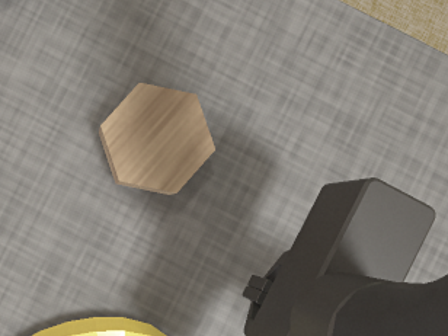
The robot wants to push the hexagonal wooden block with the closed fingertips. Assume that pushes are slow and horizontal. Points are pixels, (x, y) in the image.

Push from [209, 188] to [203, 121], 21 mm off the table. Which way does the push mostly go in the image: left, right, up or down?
up

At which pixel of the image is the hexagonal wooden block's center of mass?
[154, 140]

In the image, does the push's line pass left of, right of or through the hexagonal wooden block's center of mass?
Right of it

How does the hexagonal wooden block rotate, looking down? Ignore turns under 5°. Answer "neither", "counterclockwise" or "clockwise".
counterclockwise
